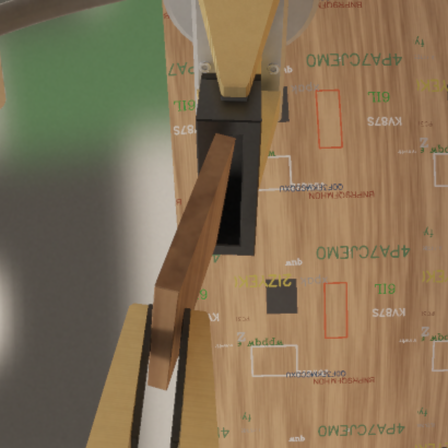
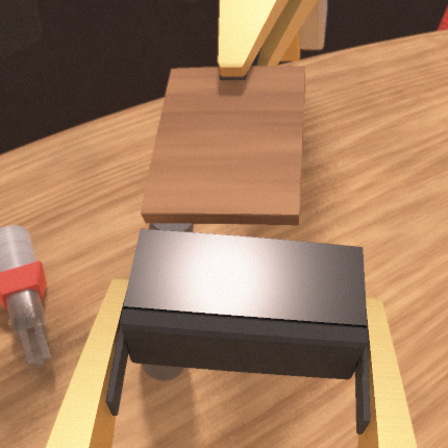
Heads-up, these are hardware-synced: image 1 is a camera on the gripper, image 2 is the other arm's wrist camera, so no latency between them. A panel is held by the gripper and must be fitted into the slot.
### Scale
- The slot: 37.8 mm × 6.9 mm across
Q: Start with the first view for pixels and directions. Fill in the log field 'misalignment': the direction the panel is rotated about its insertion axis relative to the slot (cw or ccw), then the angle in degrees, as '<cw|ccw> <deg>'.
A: cw 8
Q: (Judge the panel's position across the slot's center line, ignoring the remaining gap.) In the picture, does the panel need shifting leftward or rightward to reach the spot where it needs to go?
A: It needs shifting rightward.
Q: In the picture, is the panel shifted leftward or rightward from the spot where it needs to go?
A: It's shifted leftward.
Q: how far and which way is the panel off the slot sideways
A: 3.1 mm left
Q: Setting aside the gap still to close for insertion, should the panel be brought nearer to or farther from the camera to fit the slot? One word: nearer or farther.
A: farther
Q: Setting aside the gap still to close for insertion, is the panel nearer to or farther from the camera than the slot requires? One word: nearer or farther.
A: nearer
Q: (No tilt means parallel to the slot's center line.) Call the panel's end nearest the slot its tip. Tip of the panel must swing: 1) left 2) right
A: 1
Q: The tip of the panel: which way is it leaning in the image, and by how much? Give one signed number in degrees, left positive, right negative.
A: -10°
